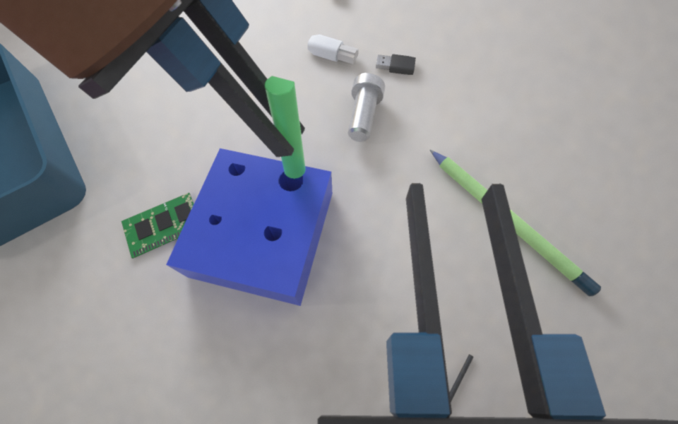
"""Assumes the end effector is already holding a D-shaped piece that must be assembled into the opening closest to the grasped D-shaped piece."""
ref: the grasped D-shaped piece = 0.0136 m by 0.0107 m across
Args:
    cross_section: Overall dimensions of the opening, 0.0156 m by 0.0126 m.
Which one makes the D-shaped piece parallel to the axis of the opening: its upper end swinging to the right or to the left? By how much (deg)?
2° left
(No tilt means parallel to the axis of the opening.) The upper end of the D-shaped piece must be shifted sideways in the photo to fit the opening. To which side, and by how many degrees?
Left, 2°
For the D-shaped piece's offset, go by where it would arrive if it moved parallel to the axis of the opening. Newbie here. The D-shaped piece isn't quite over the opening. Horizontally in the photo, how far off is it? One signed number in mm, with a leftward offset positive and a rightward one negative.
-4.0 mm
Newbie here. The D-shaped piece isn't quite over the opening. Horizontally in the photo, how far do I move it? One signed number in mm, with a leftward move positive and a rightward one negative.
+4.0 mm
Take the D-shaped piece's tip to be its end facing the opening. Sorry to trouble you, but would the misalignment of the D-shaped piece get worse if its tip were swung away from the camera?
No
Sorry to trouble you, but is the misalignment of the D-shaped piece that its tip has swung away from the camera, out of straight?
No
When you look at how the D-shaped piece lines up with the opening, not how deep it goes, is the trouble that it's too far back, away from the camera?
Yes
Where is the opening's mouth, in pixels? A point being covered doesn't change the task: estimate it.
x=291, y=180
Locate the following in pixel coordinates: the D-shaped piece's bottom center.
x=294, y=169
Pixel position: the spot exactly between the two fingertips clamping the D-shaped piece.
x=292, y=143
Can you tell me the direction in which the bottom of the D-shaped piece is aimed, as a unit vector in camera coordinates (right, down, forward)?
[-0.01, 0.47, 0.89]
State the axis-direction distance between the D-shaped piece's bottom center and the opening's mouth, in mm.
3.1
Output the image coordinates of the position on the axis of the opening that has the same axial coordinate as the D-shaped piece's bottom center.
x=290, y=177
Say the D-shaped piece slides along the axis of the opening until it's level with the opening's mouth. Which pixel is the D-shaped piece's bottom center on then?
x=295, y=172
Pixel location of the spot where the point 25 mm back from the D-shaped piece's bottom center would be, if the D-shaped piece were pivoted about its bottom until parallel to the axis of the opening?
x=289, y=146
